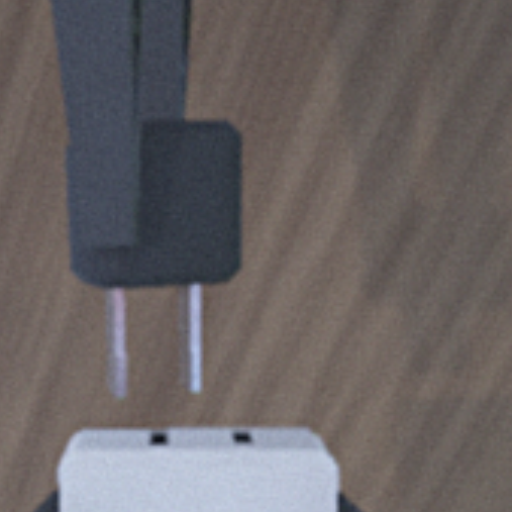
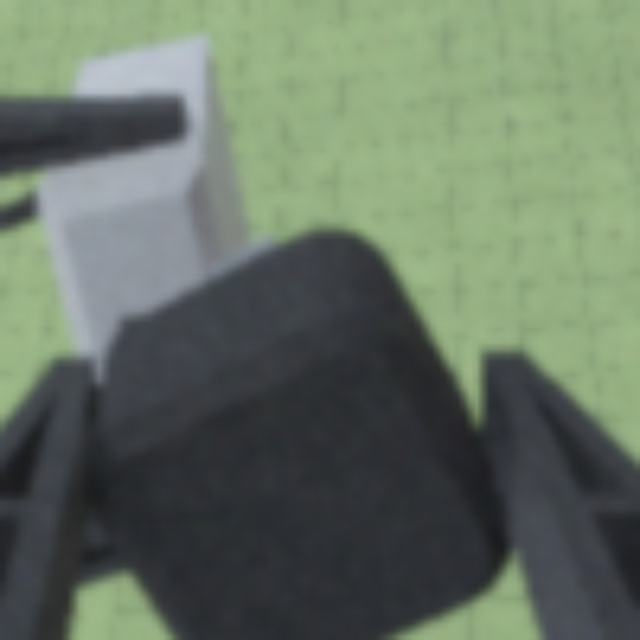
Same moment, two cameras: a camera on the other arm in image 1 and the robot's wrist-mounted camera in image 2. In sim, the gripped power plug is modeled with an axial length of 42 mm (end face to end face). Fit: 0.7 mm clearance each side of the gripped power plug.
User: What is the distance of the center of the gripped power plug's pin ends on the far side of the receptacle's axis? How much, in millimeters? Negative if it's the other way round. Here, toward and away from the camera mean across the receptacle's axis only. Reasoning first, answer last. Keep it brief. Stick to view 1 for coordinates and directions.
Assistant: View 1: tip at [153, 392], receptacle at [200, 437]
View 2: tip at [279, 310], receptacle at [172, 384]
Let g be the gap along the axis, d the offset away from view 1's camera, and s the offset to the right in view 1
s ≈ -7.3 mm
In view 1 it looks 7.6 mm out along the axis: 0.97 g + 0.26 d + 0.01 s = 7.6
In view 2 it looks 9.4 mm across the axis (right is positive): 0.96 d + 0.27 s = 9.4
Solving: g = 4.7 mm, d = 11.8 mm
Answer: 11.8
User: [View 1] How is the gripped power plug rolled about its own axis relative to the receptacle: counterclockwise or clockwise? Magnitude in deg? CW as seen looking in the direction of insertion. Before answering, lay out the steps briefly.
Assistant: Across its tip, its midline runs from [112, 395] to [194, 389]
Matched to the receptacle, that would run from [111, 393] to [196, 391]
So it's rolled about 17° counterclockwise
Answer: counterclockwise, 17 degrees
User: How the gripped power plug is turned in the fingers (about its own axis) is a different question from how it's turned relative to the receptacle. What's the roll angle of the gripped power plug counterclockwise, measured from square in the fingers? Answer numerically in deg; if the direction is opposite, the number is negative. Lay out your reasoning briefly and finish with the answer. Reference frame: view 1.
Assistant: Across its tip, its midline runs from [112, 395] to [194, 389]
Square in the fingers, that would run from [112, 391] to [196, 393]
So it's rolled about 28° counterclockwise
Answer: 28
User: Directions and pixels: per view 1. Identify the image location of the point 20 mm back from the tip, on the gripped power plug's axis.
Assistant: [151, 271]
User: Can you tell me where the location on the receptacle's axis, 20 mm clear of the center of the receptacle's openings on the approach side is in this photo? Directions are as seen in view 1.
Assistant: [200, 307]
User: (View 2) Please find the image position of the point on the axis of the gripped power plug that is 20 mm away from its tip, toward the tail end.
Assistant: [287, 398]
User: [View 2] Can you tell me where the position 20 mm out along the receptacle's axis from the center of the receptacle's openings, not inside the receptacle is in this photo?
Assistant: [166, 478]
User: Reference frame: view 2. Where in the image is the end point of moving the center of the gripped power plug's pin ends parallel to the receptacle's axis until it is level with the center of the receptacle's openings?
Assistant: [278, 292]
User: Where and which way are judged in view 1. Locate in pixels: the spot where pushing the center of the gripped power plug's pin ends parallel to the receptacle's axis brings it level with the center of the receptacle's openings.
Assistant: [154, 419]
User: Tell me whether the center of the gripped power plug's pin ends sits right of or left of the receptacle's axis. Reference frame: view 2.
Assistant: right
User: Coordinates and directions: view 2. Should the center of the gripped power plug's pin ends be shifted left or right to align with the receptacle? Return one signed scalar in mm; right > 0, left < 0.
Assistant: -10.1
